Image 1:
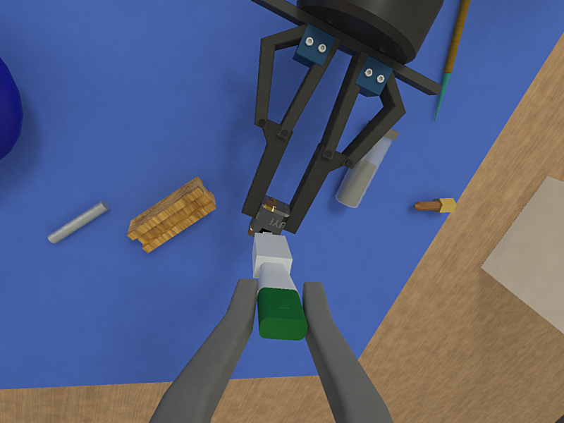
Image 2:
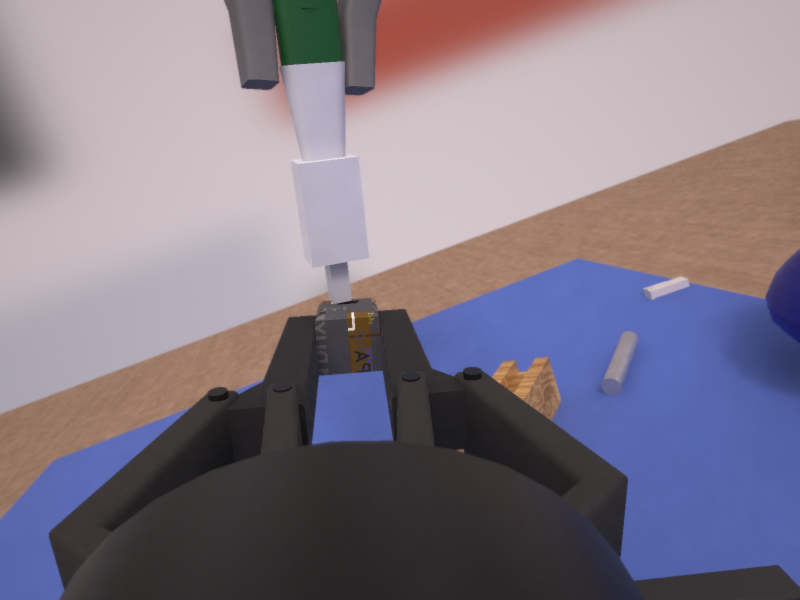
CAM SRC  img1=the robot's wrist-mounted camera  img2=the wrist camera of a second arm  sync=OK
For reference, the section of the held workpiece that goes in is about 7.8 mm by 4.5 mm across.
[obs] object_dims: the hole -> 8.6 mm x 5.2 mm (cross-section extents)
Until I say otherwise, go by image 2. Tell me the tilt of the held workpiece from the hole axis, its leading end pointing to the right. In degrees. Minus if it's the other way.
3
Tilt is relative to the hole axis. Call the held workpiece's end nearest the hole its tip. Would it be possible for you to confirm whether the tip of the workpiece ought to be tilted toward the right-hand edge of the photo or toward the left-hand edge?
It ought to be tilted toward the left-hand edge.
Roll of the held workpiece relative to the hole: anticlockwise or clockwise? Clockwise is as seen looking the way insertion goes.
anticlockwise
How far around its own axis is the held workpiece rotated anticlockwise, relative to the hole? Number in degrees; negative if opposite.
15
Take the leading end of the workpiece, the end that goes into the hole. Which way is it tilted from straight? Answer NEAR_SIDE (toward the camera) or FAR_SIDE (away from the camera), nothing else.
FAR_SIDE
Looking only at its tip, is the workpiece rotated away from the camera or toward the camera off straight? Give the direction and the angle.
Away from the camera, 9°
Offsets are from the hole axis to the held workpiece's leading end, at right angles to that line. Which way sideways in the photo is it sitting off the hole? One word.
left
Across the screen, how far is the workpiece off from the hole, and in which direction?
1.8 mm to the left
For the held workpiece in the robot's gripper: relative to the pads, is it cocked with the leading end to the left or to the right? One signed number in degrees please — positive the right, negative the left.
7
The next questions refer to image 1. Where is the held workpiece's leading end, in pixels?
[267, 235]
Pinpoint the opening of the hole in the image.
[265, 232]
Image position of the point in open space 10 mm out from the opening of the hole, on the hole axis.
[264, 240]
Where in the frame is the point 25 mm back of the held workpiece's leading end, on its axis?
[269, 250]
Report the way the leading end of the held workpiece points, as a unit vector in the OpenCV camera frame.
[-0.11, -0.29, 0.95]
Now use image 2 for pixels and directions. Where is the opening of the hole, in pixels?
[347, 302]
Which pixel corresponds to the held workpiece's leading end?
[341, 300]
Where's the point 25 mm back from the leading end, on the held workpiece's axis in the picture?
[333, 230]
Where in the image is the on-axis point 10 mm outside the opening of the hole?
[344, 274]
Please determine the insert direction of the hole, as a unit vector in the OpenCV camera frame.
[0.05, 0.98, 0.20]
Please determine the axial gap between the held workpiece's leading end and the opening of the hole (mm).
0.7
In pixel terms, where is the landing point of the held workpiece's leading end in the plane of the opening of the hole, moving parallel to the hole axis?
[341, 302]
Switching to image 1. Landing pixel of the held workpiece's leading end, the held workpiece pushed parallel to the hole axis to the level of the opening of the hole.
[267, 234]
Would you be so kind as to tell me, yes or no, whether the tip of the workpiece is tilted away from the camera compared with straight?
Yes
